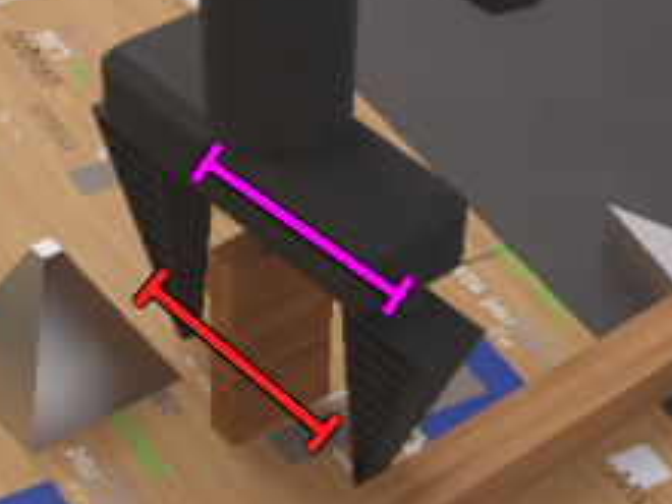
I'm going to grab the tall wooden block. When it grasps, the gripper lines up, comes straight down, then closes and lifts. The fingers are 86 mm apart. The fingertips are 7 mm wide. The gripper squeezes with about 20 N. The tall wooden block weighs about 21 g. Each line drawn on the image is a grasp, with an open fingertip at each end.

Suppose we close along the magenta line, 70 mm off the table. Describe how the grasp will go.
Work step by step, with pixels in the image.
Open fingertips: [207, 162] and [397, 295]
Way in: clear.
The fingers overlap it by 4 mm from their tips.
Width at the pads: 12 mm
Once gripped, the pads press on it head-on.
Weight: about 21 g
Center of mass: [271, 326], 12 mm horizontally from the middle of where it's gripped
The pads can hold that.
Answer: It's held firmly, and lifts cleanly.
